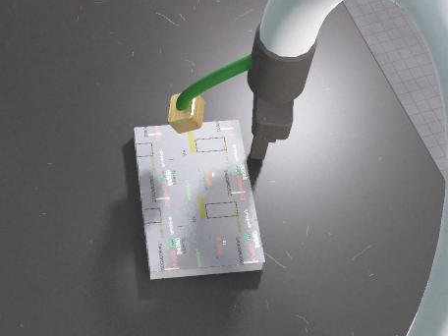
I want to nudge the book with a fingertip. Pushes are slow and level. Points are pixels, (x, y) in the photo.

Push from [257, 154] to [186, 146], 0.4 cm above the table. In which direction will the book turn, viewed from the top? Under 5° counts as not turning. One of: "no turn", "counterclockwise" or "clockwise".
counterclockwise
